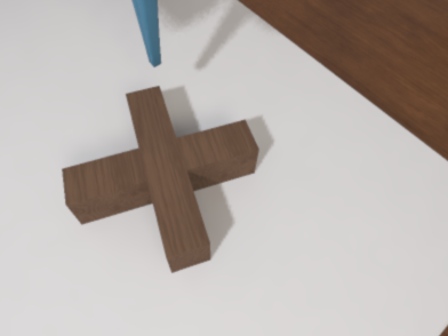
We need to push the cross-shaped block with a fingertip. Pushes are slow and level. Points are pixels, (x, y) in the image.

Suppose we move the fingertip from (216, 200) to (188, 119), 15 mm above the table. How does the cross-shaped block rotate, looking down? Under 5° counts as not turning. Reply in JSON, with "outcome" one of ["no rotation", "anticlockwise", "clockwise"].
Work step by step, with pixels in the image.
In the image, it goes mostly up.
The center of mass is at (165, 171).
The push's line passes right of the center of mass.
Pushing up, right of the center of mass, turns it counterclockwise.
Answer: {"outcome": "anticlockwise"}
